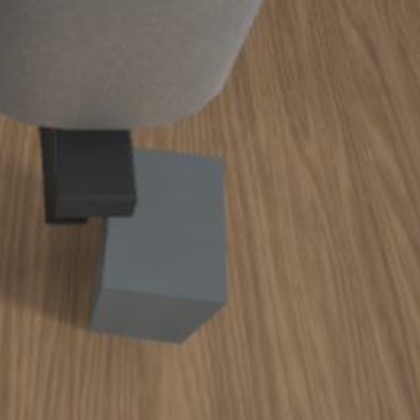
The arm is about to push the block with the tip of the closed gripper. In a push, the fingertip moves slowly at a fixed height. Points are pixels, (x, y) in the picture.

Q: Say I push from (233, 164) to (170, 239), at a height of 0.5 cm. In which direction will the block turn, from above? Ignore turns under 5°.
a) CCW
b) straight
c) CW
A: b
